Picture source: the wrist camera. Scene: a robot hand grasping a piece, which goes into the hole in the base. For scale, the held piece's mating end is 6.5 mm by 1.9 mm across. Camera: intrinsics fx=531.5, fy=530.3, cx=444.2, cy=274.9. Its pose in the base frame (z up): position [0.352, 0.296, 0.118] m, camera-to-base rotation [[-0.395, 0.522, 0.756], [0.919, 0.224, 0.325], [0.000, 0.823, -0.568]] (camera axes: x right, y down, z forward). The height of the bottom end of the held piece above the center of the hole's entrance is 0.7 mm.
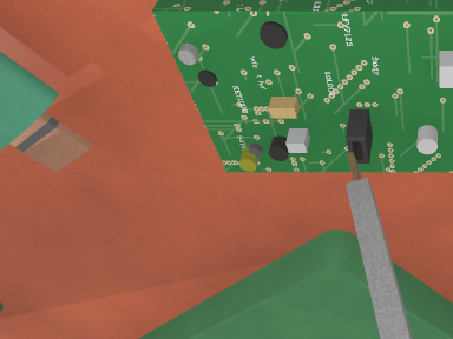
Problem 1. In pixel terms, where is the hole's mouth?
(357, 151)
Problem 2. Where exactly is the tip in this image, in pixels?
(352, 159)
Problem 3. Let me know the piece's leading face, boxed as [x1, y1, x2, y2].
[346, 151, 358, 167]
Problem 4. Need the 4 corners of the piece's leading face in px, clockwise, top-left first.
(346, 153), (352, 151), (358, 165), (352, 167)
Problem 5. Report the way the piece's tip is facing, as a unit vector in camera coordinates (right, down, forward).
[-0.26, -0.84, 0.48]
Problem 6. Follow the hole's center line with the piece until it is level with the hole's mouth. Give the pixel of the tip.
(352, 157)
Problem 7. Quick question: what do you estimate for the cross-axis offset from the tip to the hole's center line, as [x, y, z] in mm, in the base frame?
[-2.9, 0.7, 0.0]
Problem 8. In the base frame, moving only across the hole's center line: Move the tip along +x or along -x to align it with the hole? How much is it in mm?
3 mm -x
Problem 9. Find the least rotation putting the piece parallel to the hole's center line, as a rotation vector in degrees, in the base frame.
[16, 2, 0]
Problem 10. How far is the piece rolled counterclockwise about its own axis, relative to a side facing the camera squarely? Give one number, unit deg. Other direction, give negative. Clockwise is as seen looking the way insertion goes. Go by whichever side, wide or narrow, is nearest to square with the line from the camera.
6
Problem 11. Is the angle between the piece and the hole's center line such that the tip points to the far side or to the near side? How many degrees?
1° to the near side
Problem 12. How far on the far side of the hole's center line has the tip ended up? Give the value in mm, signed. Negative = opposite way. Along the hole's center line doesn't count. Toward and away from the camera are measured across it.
3
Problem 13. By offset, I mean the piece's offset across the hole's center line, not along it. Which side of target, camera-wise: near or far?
Far.
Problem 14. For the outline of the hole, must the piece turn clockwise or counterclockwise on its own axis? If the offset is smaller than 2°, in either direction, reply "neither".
clockwise
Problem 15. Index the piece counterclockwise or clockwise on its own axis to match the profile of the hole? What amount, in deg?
8° clockwise
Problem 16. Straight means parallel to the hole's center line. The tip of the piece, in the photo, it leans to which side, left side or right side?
left
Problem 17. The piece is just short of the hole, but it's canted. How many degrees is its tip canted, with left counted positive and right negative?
+16°
